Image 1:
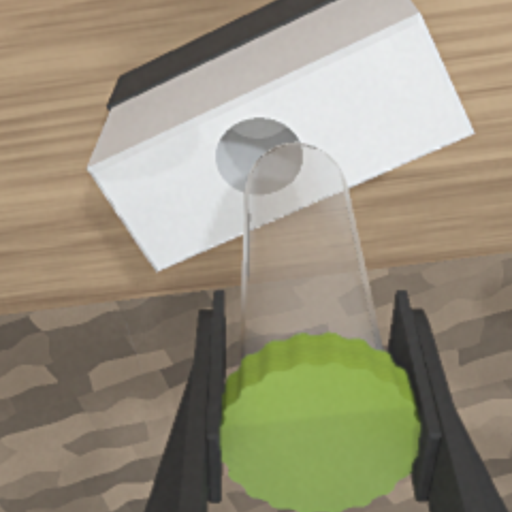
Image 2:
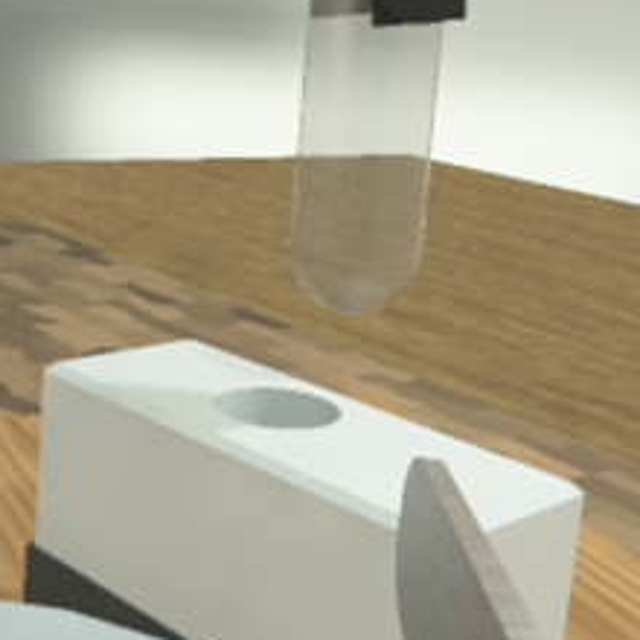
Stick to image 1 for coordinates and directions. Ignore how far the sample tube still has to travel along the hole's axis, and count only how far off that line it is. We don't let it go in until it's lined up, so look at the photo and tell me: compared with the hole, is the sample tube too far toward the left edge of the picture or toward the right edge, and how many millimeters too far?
Toward the right edge, 8.8 mm
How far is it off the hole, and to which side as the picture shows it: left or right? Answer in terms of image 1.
8.8 mm to the right
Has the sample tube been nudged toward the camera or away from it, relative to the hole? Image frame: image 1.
Toward it
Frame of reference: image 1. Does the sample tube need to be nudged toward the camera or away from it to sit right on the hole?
Away from it
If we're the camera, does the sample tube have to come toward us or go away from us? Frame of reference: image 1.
away from us
